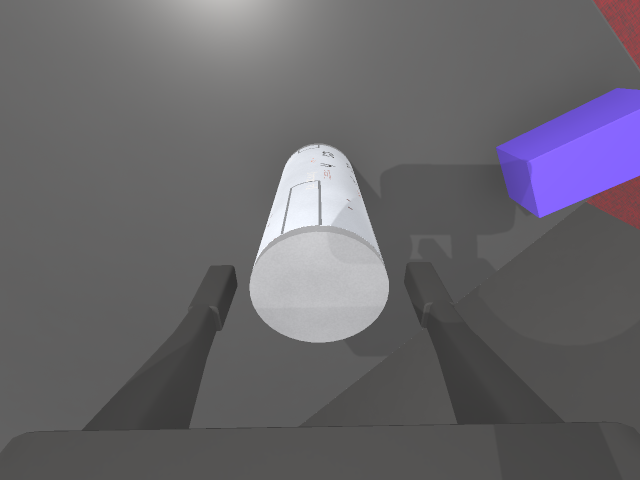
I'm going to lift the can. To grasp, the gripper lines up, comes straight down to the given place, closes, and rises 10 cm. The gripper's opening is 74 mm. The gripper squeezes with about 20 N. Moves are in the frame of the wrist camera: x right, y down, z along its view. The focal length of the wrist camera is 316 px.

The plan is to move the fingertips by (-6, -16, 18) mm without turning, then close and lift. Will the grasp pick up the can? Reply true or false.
true

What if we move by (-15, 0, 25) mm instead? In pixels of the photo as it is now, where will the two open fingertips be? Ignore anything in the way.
(220, 270) and (363, 268)

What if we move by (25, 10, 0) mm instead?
(292, 299) and (460, 296)

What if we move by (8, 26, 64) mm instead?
(276, 305) and (391, 303)

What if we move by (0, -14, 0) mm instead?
(236, 244) and (404, 241)
